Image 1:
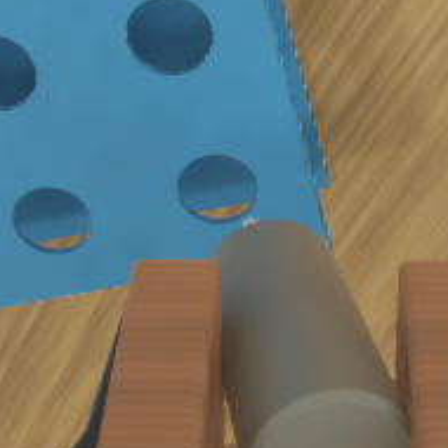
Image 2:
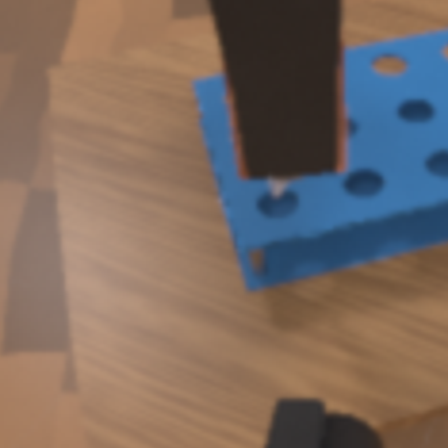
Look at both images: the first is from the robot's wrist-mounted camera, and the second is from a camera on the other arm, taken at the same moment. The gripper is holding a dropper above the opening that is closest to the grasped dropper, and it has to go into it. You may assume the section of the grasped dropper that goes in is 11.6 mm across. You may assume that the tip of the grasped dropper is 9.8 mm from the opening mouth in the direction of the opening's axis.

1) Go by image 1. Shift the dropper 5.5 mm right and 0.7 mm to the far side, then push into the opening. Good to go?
Not yet. That move goes the wrong way. Tilt the dropper's rear end 9° left and 11° to the far side, pivoting on its tip. Move the dropper 5.5 mm left and 0.7 mm to the far side. Then guide it straight in.
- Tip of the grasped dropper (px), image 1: [250, 224]
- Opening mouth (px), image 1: [217, 189]
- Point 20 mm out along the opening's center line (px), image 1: [208, 265]
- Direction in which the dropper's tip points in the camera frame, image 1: [-0.14, -0.34, 0.93]
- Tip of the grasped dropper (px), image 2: [276, 193]
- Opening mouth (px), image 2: [277, 202]
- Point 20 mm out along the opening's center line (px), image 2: [272, 155]
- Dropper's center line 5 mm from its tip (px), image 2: [277, 183]
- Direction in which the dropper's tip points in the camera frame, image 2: [-0.19, 0.56, 0.81]
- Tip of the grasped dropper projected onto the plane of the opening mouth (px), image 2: [278, 216]
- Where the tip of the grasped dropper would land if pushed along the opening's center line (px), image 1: [252, 189]
